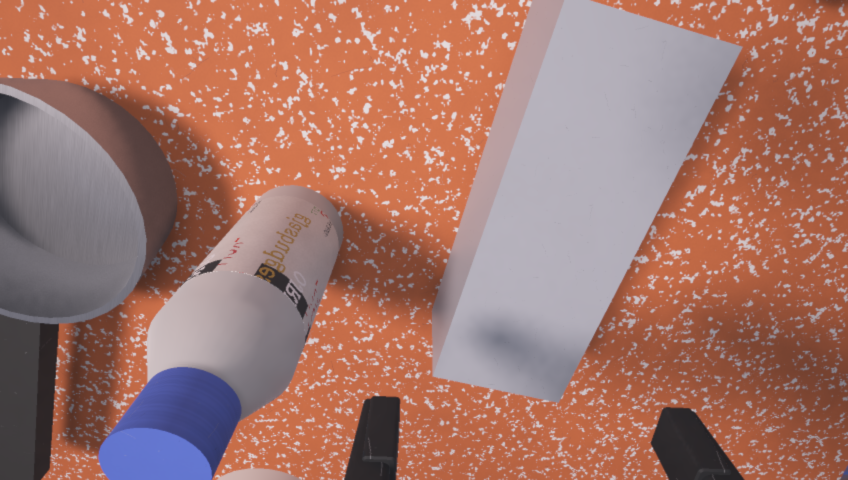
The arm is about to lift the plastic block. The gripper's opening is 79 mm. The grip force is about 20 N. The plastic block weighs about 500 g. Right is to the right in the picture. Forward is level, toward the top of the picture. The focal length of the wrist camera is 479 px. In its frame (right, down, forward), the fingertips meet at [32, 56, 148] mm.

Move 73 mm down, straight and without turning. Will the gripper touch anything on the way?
Yes.

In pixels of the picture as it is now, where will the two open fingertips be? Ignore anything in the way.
[408, 288] and [585, 296]

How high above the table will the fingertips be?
45 mm
